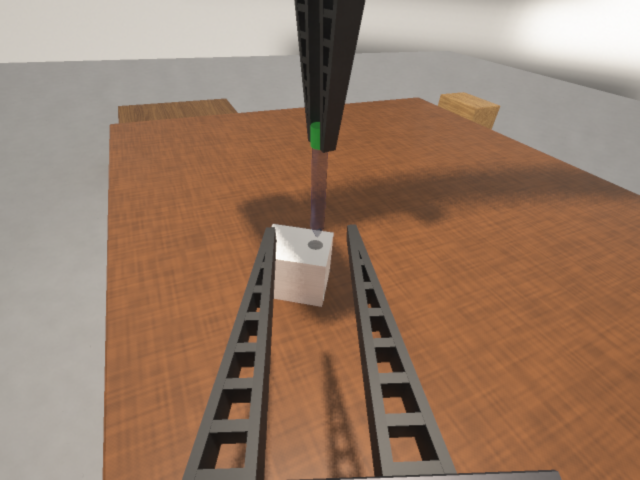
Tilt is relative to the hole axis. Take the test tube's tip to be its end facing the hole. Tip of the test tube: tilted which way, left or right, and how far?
2° to the right
